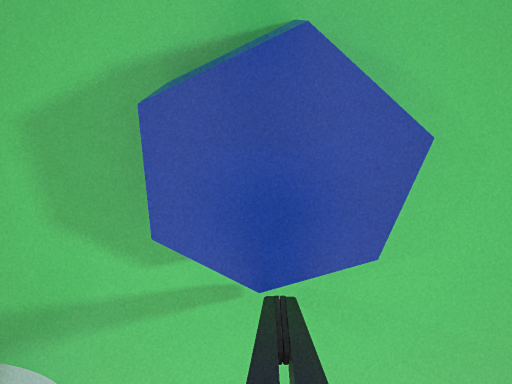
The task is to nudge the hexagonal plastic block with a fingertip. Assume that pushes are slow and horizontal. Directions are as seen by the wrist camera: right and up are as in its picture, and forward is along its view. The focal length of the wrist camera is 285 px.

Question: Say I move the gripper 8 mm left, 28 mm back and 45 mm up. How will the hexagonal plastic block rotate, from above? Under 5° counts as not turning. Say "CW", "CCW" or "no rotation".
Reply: CW

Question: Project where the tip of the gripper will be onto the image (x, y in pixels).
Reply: [262, 203]

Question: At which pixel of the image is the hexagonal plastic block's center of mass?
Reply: [274, 174]

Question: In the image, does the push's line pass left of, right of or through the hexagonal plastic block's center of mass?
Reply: Left of it

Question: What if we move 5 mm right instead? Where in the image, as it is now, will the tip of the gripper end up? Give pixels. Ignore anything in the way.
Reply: [290, 301]
